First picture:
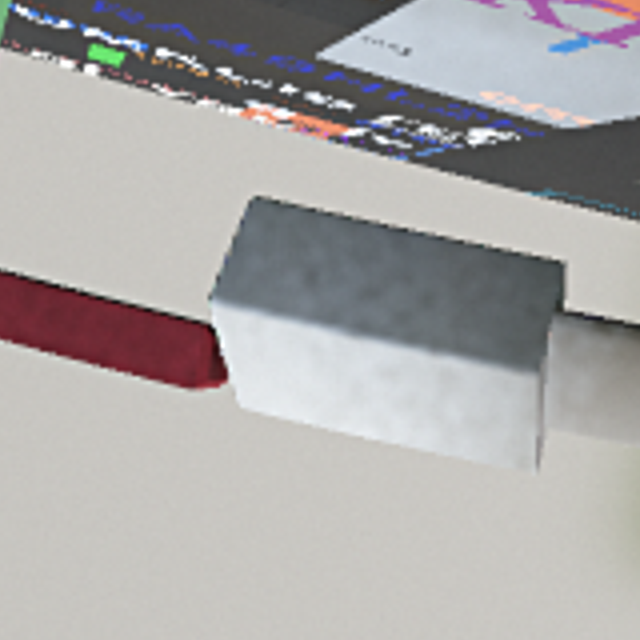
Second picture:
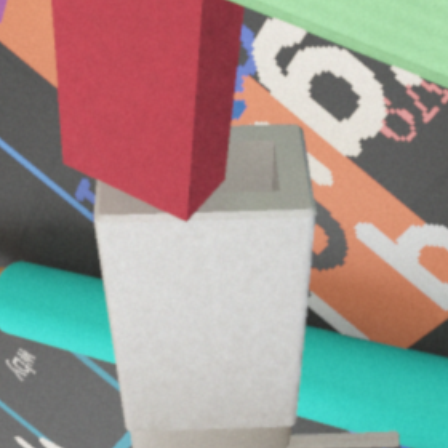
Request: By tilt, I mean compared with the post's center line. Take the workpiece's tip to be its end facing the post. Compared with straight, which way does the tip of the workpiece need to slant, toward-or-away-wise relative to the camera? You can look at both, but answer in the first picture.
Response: Toward the camera

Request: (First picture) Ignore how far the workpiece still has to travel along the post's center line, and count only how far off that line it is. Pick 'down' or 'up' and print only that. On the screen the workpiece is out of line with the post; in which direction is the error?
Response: up

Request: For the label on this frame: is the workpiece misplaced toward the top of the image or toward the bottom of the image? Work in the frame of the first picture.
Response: Top

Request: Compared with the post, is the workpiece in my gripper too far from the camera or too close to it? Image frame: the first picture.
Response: It's too close to the camera.

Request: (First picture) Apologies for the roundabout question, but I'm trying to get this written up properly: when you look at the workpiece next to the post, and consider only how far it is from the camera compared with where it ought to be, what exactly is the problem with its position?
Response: It's too close to the camera
